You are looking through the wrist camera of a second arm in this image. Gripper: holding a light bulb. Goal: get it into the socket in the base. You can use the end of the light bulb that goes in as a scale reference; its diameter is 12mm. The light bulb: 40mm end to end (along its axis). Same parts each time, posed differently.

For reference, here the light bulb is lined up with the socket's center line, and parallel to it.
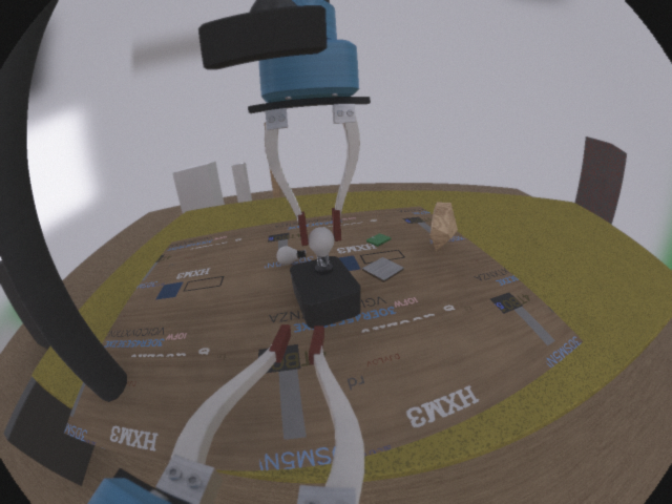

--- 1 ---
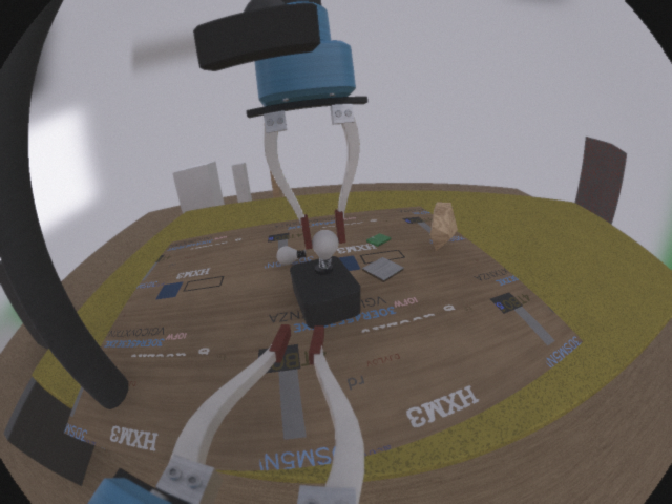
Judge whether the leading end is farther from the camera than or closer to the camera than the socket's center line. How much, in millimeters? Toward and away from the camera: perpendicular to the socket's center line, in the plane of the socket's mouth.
2.6 mm closer

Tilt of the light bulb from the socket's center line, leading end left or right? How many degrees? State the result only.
5° left

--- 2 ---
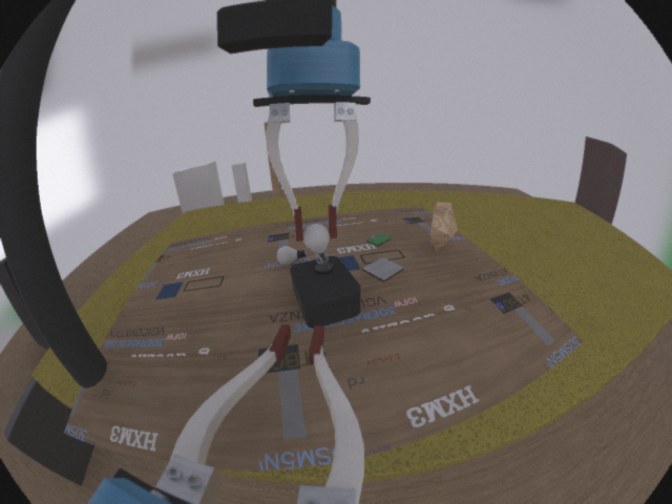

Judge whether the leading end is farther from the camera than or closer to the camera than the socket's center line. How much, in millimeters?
0.0 mm

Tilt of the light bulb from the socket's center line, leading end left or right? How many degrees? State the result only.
9° right

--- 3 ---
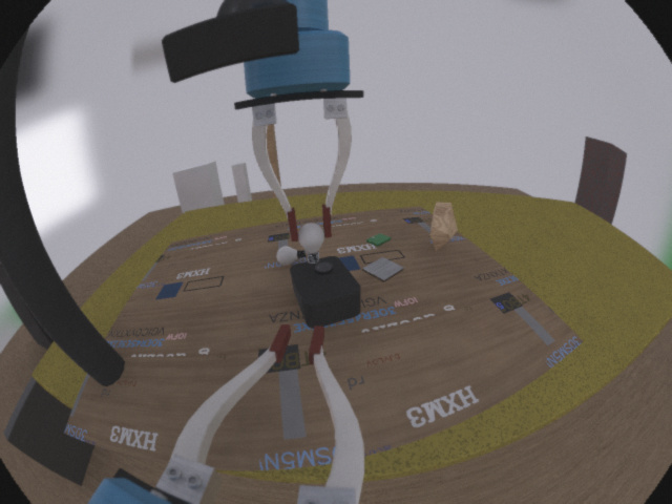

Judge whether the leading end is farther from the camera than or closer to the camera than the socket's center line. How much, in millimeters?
0.6 mm closer

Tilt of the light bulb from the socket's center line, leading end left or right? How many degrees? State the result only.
1° left

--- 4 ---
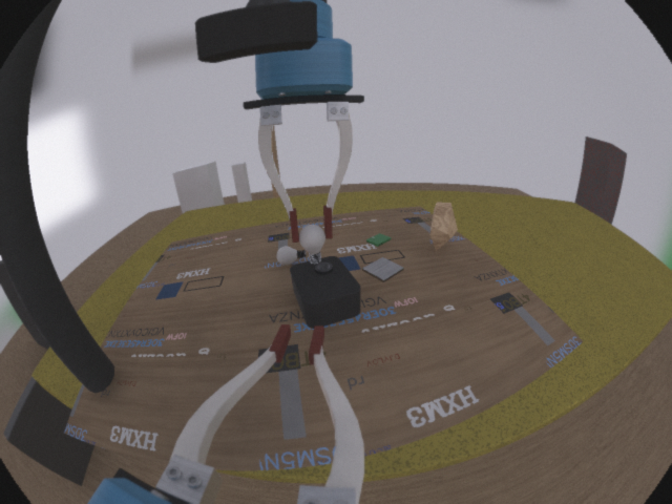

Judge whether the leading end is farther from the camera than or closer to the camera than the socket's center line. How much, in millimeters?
1.7 mm farther

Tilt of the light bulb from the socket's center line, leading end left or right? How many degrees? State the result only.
2° right
